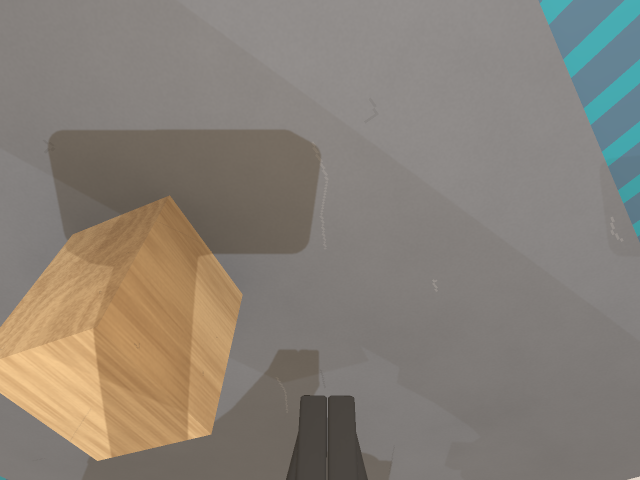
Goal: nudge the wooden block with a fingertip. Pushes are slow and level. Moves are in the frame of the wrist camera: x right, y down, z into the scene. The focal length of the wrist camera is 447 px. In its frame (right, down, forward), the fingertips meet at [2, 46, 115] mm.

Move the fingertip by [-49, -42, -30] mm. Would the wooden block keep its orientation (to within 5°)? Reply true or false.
false

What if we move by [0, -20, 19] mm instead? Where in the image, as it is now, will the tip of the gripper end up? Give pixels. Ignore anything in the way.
[326, 324]

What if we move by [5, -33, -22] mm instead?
[352, 300]
